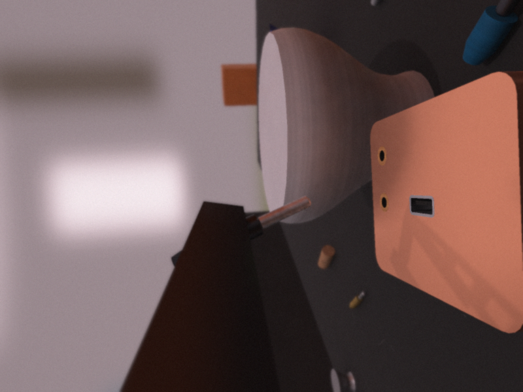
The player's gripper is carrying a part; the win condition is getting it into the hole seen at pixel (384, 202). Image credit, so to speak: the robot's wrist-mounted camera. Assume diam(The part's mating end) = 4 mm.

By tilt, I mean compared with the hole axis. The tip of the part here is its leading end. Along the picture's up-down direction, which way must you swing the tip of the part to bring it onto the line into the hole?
Downward
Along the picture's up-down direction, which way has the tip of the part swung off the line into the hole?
Upward
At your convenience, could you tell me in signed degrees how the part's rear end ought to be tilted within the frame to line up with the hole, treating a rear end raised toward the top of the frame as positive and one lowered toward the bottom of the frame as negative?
+21°
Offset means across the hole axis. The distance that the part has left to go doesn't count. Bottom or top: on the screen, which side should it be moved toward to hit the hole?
bottom
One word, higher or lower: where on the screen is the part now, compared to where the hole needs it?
higher
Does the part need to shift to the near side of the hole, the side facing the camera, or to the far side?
far
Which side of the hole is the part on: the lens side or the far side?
the lens side
